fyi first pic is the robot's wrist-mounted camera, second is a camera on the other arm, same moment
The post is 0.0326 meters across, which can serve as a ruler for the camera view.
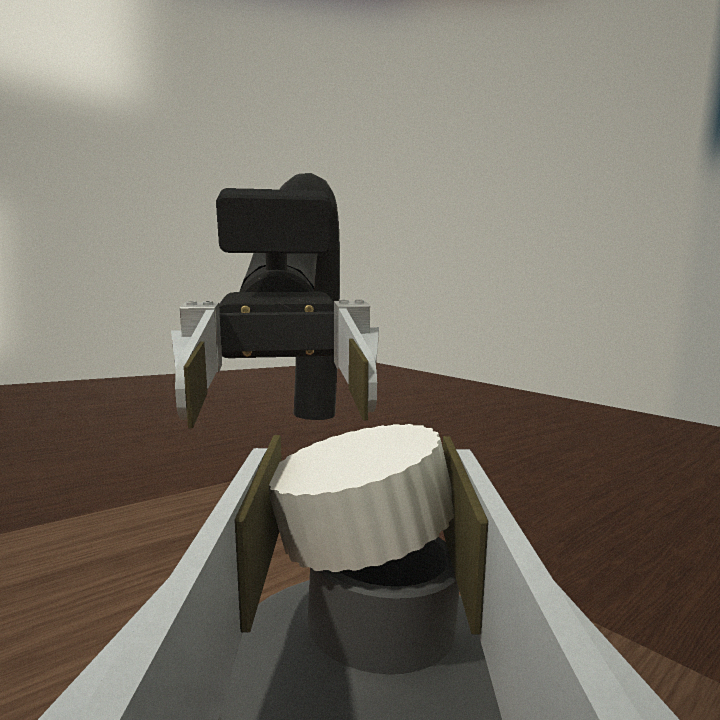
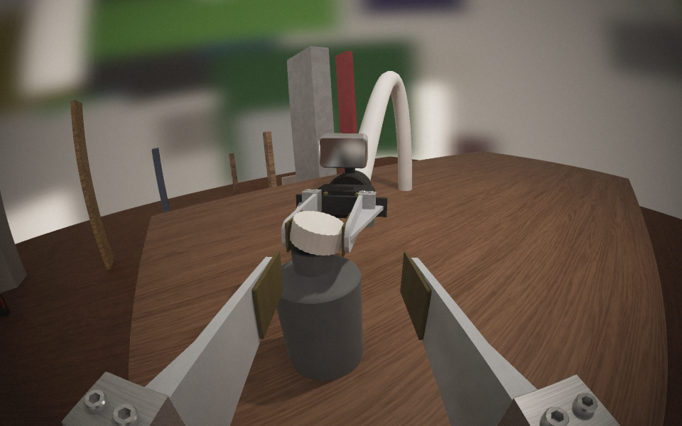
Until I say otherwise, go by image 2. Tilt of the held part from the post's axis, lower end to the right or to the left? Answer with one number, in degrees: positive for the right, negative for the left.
-16.6
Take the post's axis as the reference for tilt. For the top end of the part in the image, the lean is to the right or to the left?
right
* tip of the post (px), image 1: (385, 552)
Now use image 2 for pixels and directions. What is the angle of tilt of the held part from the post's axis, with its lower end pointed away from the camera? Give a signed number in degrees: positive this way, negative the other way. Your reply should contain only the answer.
+4.4
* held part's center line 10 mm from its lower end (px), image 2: (318, 229)
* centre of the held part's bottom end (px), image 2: (315, 241)
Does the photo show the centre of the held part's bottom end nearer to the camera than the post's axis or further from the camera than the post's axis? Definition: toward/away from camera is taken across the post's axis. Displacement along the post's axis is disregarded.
nearer
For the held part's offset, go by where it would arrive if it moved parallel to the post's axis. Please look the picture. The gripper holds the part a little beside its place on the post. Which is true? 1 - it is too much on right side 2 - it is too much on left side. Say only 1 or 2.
1
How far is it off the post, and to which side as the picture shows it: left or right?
3 mm to the right
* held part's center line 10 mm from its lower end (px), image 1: (358, 479)
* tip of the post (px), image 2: (312, 246)
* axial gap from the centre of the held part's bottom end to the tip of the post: 6 mm
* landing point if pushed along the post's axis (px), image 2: (316, 248)
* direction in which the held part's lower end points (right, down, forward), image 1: [0.24, 0.96, 0.13]
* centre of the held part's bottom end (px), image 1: (369, 521)
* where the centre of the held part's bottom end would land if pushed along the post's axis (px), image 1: (367, 546)
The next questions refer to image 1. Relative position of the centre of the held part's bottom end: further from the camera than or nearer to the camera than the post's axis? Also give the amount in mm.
2 mm further
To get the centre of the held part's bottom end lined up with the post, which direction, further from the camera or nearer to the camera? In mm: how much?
2 mm nearer
